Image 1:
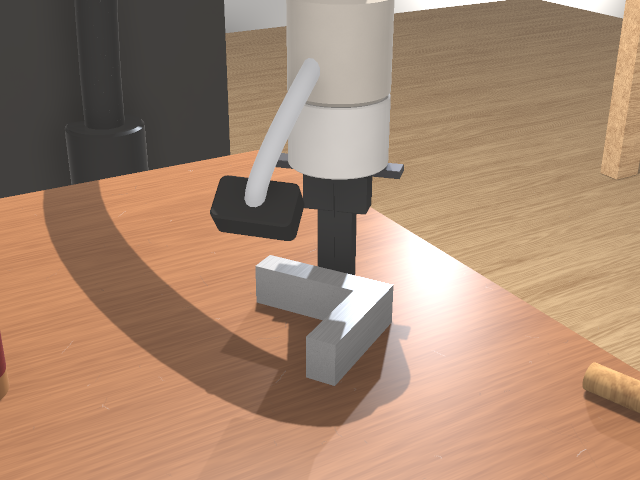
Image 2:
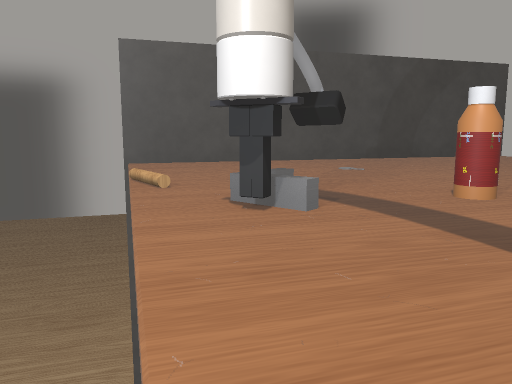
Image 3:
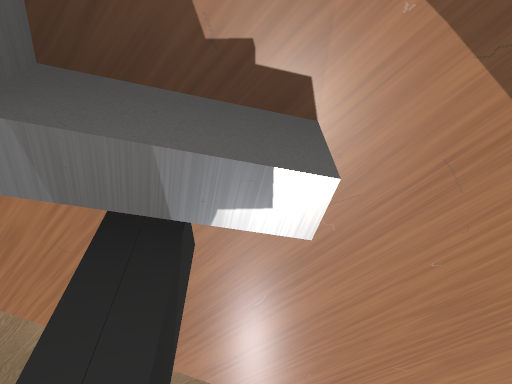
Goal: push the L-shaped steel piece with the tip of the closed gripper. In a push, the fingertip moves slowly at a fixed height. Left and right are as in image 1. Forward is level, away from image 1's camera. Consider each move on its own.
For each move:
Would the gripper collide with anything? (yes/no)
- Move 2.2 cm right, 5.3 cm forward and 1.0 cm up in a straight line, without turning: no
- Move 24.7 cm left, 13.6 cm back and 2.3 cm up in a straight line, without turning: yes
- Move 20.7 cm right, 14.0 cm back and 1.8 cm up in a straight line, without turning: no
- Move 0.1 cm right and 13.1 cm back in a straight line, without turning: yes
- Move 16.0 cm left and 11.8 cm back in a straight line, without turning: yes
